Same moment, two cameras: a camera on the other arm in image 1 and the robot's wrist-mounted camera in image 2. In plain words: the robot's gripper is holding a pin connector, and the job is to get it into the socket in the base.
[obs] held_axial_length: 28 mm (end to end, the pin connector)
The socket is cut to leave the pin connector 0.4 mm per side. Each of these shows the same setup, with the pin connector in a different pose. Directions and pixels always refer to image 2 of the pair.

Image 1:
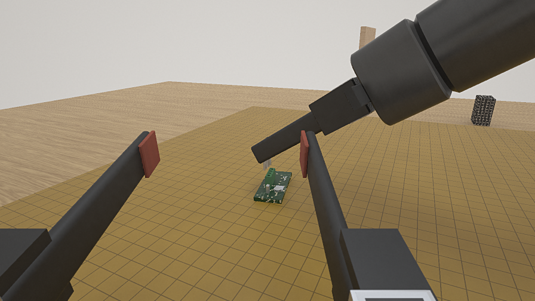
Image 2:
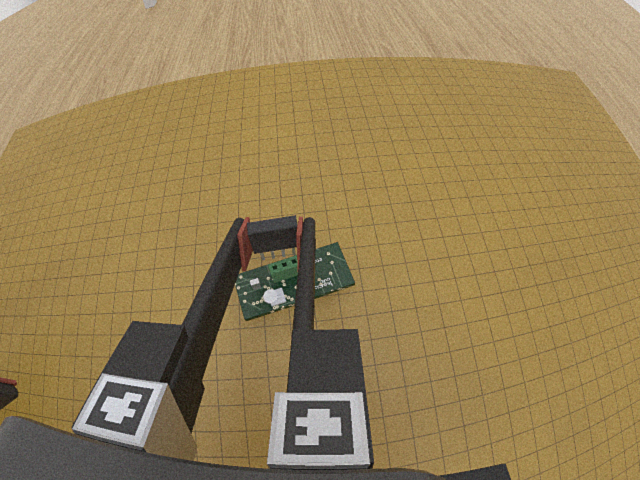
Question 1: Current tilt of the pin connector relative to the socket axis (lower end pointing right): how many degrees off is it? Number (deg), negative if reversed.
-2
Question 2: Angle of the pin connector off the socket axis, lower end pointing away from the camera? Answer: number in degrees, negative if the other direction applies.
-2
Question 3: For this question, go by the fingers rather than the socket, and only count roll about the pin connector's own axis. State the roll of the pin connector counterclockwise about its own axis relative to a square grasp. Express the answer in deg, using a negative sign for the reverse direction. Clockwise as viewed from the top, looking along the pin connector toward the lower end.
10
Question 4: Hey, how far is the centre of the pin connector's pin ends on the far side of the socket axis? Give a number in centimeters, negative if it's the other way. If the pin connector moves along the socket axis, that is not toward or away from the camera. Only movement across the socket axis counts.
0.2

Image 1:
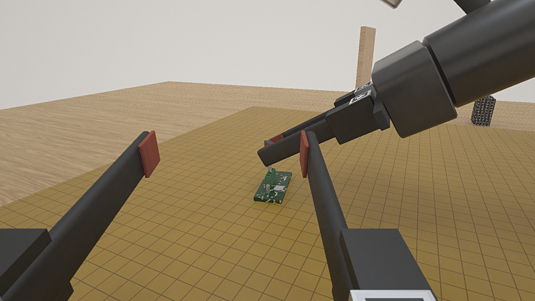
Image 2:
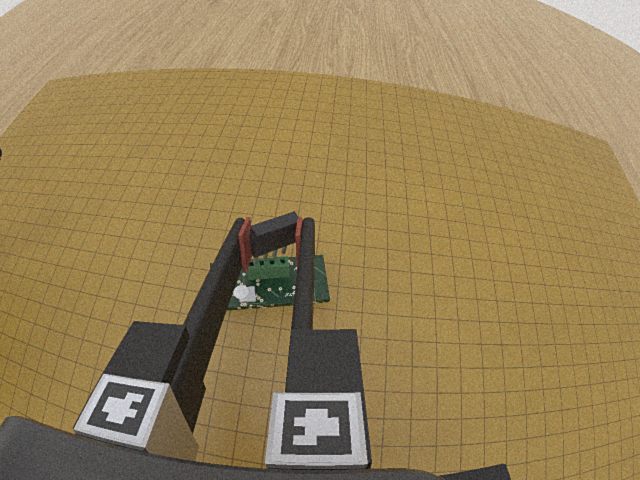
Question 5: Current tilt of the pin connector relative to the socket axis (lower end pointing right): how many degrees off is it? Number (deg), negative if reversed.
-10
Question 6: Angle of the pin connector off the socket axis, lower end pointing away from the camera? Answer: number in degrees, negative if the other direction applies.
-1
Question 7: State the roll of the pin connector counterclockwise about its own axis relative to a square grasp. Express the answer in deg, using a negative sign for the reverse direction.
32
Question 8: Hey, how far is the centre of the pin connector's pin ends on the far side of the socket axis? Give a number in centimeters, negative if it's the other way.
0.1

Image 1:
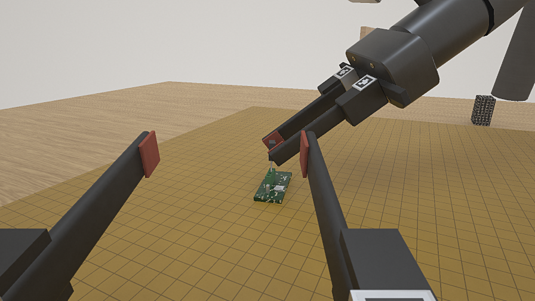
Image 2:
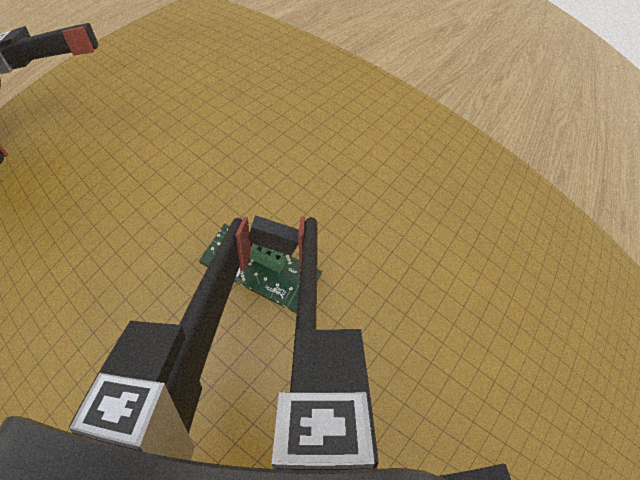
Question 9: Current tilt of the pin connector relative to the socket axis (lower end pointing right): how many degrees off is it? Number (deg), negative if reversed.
-8
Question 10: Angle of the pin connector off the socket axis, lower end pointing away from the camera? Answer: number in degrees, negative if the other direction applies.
6
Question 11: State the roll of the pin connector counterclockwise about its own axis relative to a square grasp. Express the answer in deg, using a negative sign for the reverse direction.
-13
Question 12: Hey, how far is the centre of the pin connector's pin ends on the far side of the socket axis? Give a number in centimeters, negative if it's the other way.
-0.1

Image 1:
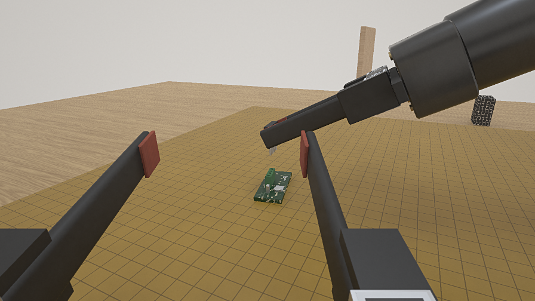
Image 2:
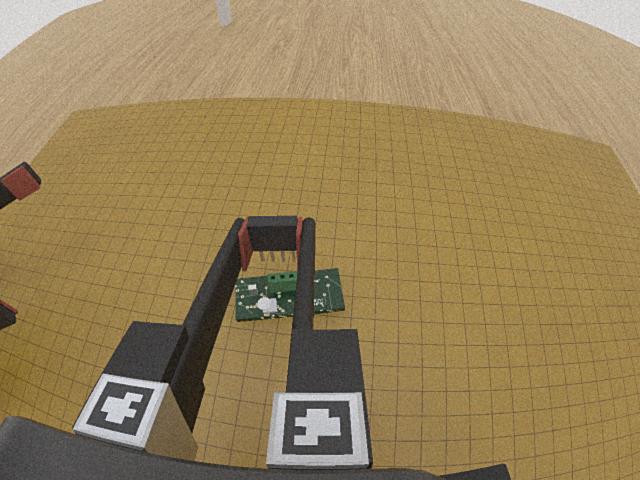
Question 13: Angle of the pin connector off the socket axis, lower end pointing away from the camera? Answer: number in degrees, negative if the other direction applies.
-5
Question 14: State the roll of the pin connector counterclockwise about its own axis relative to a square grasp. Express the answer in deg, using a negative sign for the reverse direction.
0
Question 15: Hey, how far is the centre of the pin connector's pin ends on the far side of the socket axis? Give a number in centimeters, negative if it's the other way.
-0.4
